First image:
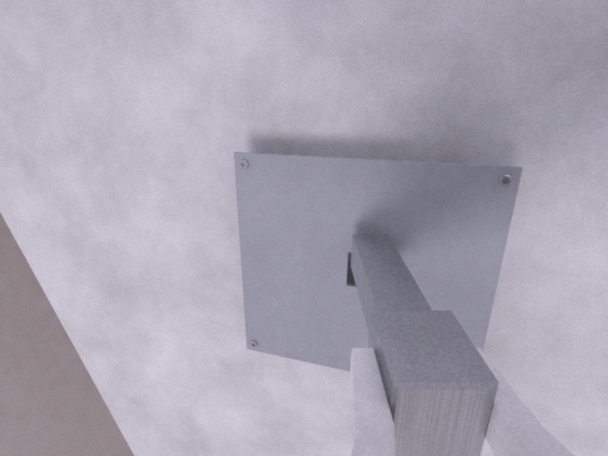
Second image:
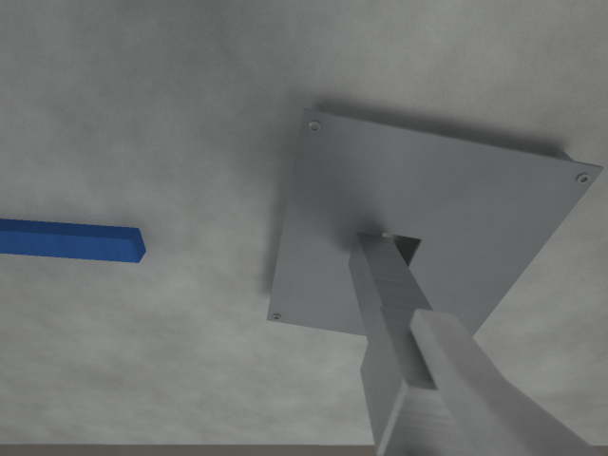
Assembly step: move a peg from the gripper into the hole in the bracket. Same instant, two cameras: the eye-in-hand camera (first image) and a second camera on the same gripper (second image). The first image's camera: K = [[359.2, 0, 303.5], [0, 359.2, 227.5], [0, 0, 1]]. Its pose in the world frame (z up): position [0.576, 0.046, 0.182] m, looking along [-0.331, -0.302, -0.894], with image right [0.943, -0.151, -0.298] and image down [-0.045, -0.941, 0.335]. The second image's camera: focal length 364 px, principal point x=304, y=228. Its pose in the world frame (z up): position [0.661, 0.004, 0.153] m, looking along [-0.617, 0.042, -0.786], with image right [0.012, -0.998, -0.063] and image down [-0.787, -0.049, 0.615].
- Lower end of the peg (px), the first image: x=368, y=249
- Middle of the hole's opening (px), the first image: x=365, y=271
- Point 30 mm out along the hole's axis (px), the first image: x=355, y=303
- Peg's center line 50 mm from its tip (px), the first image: x=393, y=310
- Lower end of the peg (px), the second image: x=369, y=250
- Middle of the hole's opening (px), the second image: x=396, y=250
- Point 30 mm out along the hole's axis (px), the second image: x=406, y=298
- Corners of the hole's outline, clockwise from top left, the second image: x=383, y=232, x=422, y=239, x=408, y=267, x=371, y=261
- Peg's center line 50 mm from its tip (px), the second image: x=393, y=312
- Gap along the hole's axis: 4.9 mm
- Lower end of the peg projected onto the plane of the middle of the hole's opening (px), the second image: x=368, y=243
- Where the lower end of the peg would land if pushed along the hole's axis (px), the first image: x=370, y=245

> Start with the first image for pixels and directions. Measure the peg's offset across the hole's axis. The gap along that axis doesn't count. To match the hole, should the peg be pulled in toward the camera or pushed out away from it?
Pushed out

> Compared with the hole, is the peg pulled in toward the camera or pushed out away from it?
Pulled in

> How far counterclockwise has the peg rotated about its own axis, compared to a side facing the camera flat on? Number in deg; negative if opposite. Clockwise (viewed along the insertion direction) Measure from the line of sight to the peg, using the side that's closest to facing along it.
-23.4

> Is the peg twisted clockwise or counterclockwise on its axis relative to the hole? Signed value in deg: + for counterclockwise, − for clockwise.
0.0

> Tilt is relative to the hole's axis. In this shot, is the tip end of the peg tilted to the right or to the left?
It's tilted to the left.

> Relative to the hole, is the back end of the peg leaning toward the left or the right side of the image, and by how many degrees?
Toward the right side, 17.0 degrees

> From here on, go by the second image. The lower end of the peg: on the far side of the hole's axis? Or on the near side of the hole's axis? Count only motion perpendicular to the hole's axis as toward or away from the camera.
Near side

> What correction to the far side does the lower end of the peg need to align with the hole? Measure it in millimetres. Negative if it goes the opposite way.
7.0
